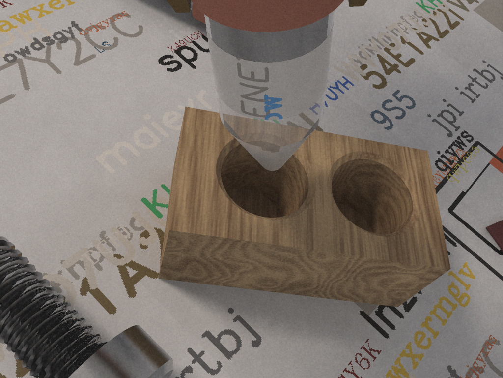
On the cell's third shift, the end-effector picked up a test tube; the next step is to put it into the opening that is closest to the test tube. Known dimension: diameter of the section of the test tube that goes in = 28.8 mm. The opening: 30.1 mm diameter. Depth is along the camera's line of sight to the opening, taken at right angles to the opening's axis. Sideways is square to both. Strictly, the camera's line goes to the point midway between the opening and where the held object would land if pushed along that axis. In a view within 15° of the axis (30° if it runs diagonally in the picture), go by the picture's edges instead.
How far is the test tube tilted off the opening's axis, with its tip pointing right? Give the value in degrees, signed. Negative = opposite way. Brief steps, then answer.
Tip at (272, 161)
50 mm back along its center line: (269, 35)
If it were straight, that would be at (329, 41)
The difference has a component of 55.9 px left
At about 4.25 px/mm, that's 55.9 / 4.25 = 13.2 mm
Its top leans asin(13.2 / 50) = 15° that way, so its tip points right
Answer: 15
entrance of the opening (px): (267, 174)
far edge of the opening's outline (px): (282, 142)
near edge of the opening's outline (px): (250, 209)
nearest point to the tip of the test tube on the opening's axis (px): (273, 160)
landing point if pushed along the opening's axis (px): (266, 174)
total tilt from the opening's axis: 16°
